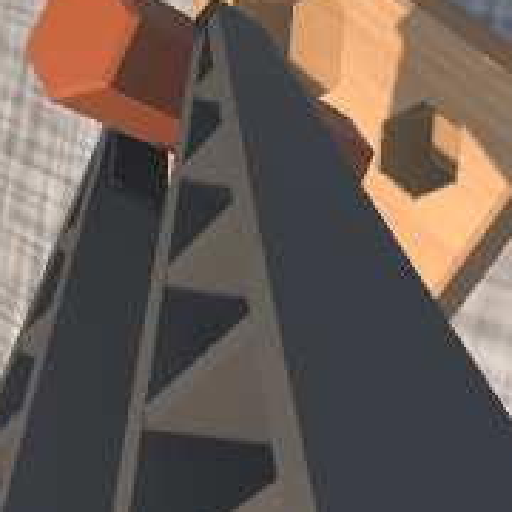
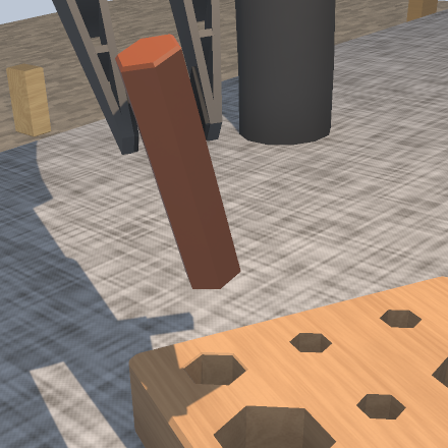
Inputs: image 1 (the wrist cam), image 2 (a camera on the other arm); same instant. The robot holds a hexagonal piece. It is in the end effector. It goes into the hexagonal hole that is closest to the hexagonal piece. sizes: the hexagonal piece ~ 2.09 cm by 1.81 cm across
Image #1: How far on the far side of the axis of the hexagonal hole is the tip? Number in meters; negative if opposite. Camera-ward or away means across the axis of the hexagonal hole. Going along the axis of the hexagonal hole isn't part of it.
0.001
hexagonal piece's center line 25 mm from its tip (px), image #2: (196, 218)

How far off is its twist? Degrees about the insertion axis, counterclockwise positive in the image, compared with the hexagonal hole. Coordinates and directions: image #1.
-11

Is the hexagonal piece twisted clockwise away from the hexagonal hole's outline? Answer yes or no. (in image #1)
Yes
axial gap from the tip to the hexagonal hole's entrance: 0.041 m
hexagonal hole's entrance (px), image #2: (214, 368)

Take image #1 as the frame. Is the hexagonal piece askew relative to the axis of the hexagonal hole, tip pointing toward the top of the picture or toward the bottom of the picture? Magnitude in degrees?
down, 16 deg

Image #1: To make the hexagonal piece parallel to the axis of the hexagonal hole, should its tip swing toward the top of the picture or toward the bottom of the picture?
up
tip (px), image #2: (213, 274)
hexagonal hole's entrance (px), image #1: (417, 150)
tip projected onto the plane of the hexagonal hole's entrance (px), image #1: (415, 148)

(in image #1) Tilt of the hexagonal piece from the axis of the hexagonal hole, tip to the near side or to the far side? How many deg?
far side, 8 deg

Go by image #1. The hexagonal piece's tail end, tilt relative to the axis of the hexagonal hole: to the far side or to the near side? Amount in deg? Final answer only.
near side, 8 deg
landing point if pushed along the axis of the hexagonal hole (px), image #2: (215, 369)
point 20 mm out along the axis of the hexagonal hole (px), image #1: (380, 157)
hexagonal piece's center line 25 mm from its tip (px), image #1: (274, 135)
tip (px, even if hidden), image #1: (330, 162)

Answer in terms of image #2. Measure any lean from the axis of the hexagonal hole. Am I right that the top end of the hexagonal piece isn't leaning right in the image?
Yes

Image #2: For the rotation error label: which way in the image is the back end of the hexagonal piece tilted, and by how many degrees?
Left, 12°
